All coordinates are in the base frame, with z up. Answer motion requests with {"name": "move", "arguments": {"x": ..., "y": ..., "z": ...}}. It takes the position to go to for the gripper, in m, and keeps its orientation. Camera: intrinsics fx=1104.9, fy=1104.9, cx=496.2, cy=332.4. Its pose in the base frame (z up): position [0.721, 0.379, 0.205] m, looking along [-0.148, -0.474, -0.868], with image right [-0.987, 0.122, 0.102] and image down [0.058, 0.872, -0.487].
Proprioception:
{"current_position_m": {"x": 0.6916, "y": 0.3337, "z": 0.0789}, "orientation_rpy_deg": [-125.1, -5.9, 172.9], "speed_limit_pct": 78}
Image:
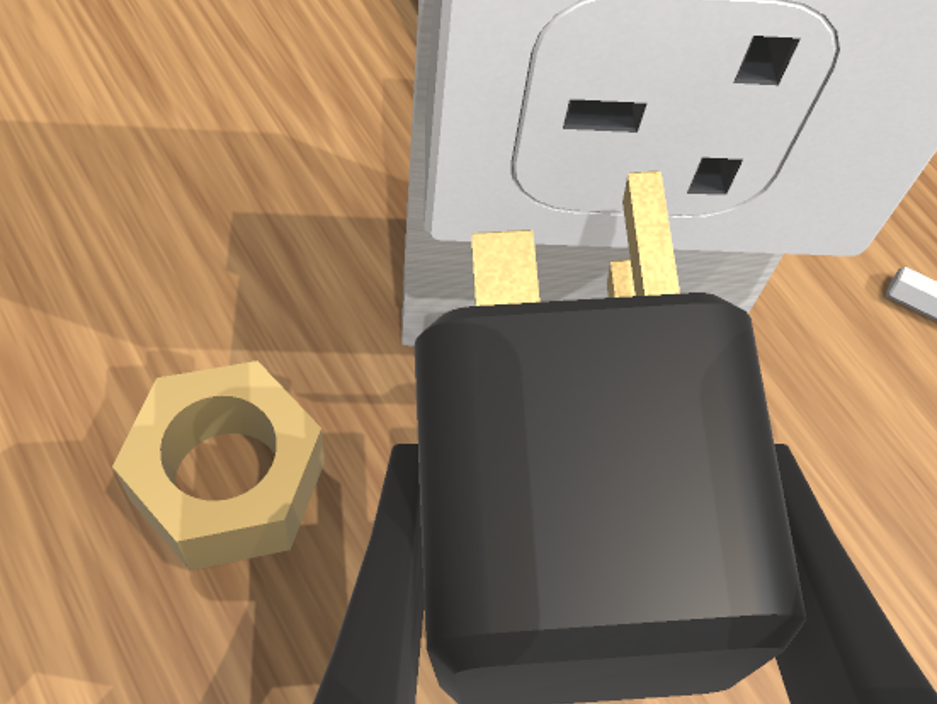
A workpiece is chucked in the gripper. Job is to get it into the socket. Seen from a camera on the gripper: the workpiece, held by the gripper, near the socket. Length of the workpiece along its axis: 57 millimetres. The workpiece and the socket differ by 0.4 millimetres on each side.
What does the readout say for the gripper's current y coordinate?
0.3337

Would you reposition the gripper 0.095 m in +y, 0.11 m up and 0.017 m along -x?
{"name": "move", "arguments": {"x": 0.6746, "y": 0.4287, "z": 0.1889}}

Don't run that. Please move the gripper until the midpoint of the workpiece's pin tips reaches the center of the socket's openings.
{"name": "move", "arguments": {"x": 0.6796, "y": 0.3274, "z": 0.0937}}
